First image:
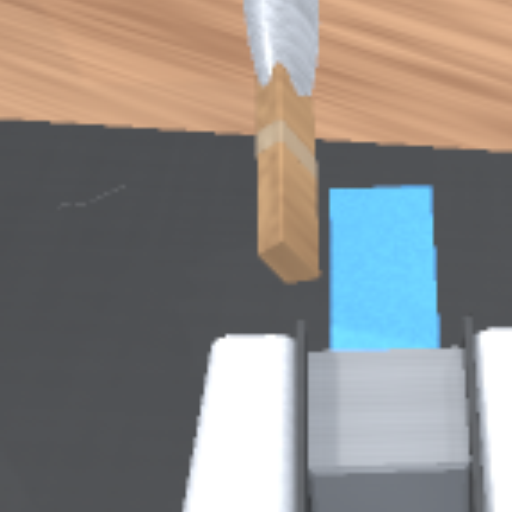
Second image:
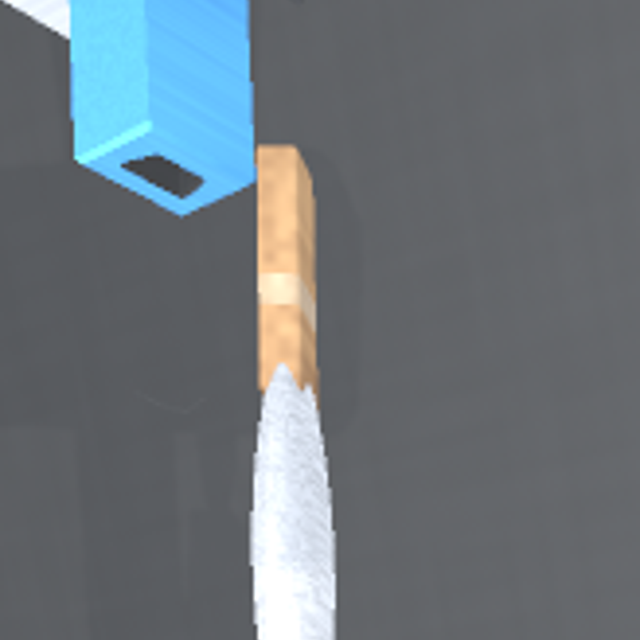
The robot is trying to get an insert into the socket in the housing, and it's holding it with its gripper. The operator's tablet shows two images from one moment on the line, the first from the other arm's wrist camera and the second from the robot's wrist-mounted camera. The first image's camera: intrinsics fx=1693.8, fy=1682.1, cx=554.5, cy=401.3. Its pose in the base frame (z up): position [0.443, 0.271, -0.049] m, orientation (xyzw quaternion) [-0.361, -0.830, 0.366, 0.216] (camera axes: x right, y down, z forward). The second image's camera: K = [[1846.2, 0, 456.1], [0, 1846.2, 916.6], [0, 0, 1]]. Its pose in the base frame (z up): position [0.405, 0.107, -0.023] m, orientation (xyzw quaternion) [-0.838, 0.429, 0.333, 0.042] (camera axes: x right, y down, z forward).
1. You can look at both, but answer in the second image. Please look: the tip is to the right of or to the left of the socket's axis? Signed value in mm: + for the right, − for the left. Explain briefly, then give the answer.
Tip at (286, 166), socket at (166, 175)
Gap along the axis ≈ 0.3 mm
Pushed straight in, it lands at (286, 162)
Its miss has a component of 120.1 px to the right
Scale that way ≈ 14.58 px/mm
Offset = 120.1 / 14.58 = 8.2 mm
Final answer: 8.2
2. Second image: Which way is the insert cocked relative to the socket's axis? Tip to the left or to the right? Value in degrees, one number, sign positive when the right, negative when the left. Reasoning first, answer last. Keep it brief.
Tip at (286, 166)
30 mm back along its center line: (294, 581)
If it were straight, that would be at (306, 590)
The difference has a component of 12.8 px to the left
At about 15.09 px/mm, that's 12.8 / 15.09 = 0.8 mm
Its rear end leans asin(0.8 / 30) = 2° that way, so its tip points to the right
Final answer: 2
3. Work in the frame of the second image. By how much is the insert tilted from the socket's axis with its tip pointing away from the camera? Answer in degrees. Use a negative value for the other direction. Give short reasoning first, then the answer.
If it were straight, the insert would be seen about 61° from end-on
It's seen about 57° from end-on
Its rear end leans 61 - 57 = 4° nearer to the camera, so its tip points further from the camera
Final answer: 4
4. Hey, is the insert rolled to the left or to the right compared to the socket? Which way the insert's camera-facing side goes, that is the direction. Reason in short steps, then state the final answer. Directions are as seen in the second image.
Across its tip, its midline runs from (267, 169) to (305, 164)
Matched to the socket, that would run from (271, 173) to (301, 159)
So it's rolled about 25° to the right
Final answer: right
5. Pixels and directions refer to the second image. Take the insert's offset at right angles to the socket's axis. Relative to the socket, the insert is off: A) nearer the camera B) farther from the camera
A
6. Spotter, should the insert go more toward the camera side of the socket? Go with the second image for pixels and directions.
No
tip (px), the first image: (287, 264)
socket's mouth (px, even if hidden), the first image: (381, 229)
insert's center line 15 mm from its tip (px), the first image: (283, 112)
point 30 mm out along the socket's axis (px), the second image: (183, 596)
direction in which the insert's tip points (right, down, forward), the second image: [-0.03, -0.98, 0.18]
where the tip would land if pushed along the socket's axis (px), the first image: (287, 267)
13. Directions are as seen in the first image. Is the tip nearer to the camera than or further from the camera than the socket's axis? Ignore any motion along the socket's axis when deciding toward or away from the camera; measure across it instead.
further
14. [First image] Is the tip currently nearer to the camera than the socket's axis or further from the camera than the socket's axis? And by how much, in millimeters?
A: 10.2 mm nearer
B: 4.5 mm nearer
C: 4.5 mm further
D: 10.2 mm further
C
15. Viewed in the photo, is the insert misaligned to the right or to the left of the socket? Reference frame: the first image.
Left
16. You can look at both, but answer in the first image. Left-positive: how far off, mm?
7.1 mm
